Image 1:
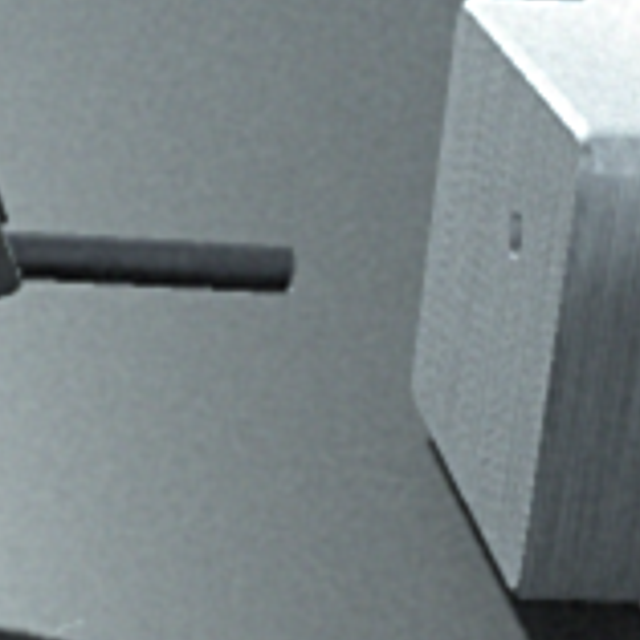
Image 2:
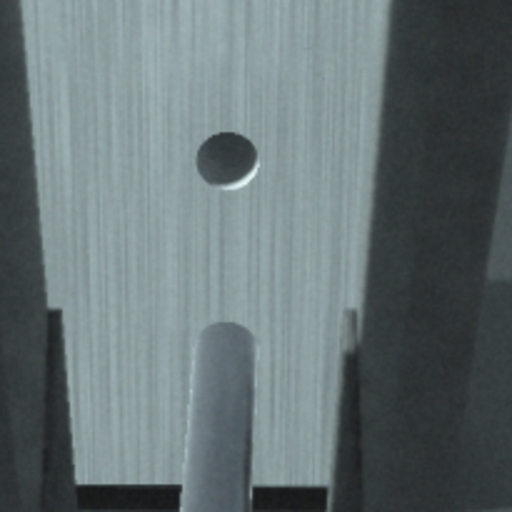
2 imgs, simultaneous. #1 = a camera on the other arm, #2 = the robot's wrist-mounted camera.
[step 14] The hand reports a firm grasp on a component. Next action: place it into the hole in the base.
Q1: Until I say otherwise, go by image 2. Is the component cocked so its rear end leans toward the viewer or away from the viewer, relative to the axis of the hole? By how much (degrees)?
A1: 0.0 degrees

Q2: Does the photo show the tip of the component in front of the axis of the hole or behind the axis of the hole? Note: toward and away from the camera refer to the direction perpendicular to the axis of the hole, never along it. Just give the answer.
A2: Behind

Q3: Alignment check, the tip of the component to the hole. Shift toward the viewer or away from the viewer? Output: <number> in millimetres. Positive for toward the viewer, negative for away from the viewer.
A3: 5

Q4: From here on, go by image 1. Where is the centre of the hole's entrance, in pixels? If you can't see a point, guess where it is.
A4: (515, 233)

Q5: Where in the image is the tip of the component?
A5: (291, 270)

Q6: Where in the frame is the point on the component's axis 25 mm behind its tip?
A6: (52, 257)

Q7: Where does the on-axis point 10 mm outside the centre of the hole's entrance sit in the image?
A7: (422, 229)

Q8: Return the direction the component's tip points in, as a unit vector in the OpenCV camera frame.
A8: [0.99, 0.05, 0.11]

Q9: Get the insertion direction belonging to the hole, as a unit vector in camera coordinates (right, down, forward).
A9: [0.99, 0.04, 0.14]

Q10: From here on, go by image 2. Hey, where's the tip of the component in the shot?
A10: (226, 347)

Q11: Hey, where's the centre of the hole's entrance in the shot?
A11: (227, 161)

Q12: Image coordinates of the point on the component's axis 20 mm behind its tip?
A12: (217, 481)

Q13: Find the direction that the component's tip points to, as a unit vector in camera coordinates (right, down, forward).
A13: [0.04, -0.61, 0.79]

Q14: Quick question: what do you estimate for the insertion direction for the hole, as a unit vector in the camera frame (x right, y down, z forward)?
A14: [0.01, -0.61, 0.79]

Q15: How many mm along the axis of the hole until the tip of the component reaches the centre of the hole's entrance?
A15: 23 mm

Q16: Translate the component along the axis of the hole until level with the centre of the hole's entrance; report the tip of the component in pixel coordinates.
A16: (227, 214)

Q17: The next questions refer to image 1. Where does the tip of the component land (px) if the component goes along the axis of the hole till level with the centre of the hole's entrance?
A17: (509, 279)
